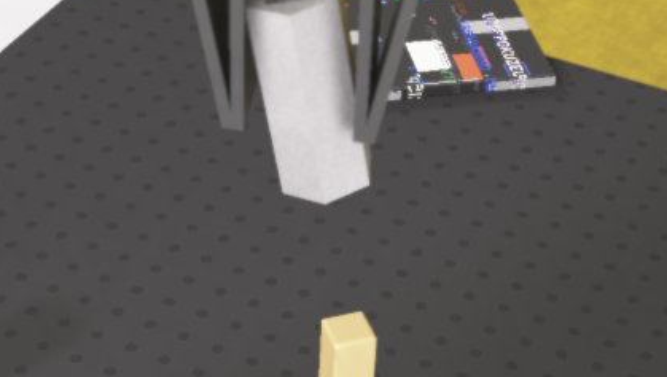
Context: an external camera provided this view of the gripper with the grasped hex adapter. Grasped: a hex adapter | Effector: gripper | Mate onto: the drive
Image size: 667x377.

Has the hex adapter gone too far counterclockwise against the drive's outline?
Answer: No
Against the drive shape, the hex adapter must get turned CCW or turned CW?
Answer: CCW
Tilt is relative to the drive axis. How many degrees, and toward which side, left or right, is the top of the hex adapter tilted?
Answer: 11 degrees, left
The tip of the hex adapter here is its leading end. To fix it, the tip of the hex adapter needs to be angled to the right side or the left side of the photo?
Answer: It needs to be angled to the left side.
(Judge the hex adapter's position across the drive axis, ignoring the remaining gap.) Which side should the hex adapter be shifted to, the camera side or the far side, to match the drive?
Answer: The far side, 1 mm.
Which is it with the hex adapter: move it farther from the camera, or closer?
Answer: Move it farther from the camera, 1 mm.
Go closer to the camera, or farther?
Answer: Farther.
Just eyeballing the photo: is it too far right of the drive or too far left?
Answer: It's too far left.
